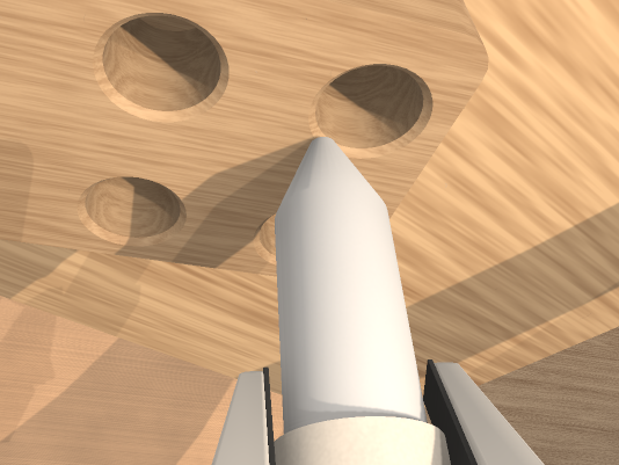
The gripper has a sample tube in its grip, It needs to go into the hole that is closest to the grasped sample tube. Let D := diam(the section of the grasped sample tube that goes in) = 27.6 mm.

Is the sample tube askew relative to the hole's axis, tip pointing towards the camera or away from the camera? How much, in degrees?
3° towards
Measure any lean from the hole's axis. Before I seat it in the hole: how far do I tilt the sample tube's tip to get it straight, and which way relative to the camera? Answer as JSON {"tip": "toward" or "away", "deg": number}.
{"tip": "away", "deg": 3}
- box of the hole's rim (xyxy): [316, 70, 424, 153]
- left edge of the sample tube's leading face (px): (309, 147)
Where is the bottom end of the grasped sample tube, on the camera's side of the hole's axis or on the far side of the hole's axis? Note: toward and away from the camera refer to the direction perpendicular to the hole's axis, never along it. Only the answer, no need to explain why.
far side
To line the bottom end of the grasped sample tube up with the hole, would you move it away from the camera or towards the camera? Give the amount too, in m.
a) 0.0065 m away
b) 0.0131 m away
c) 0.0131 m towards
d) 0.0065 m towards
d
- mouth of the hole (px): (370, 114)
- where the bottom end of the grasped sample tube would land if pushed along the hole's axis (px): (321, 142)
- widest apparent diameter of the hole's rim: 110 px
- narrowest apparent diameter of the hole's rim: 80 px
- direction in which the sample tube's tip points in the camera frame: [-0.03, -0.77, 0.63]
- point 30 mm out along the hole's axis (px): (389, 201)
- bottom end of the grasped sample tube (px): (322, 145)
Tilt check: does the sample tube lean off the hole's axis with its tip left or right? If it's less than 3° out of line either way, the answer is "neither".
neither
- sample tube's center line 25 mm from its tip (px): (331, 220)
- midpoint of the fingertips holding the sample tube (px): (347, 383)
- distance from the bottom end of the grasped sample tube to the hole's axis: 0.0152 m
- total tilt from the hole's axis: 3°
